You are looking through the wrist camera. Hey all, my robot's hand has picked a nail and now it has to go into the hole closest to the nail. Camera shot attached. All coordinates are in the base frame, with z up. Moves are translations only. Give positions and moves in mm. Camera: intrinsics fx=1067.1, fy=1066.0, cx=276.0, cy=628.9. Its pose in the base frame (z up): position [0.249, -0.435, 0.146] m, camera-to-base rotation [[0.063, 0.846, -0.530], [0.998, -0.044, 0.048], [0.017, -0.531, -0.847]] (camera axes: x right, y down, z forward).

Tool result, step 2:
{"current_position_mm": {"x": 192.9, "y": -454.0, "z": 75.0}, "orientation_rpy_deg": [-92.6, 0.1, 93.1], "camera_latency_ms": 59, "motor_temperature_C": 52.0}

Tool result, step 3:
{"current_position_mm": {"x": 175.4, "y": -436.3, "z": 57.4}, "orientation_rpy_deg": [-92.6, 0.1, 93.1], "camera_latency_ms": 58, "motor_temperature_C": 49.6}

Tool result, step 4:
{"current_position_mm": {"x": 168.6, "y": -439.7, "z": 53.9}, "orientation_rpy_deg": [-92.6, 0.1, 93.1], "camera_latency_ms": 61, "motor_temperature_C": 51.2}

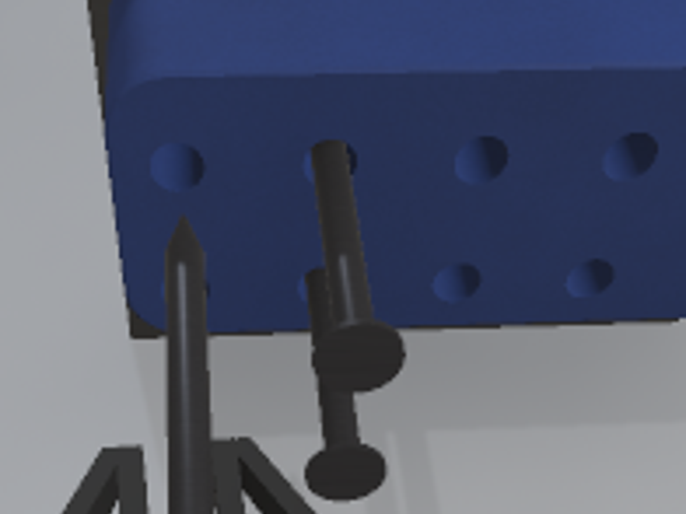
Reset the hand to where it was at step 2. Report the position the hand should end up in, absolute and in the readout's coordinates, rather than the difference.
{"x": 192.9, "y": -454.0, "z": 75.0}
